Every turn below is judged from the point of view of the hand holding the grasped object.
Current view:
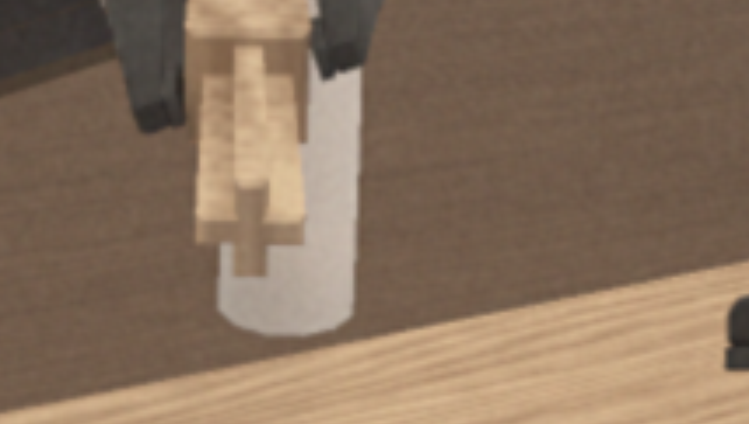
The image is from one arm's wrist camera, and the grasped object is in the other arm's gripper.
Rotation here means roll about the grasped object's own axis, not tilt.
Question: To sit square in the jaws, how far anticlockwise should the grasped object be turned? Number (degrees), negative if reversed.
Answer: -18.8
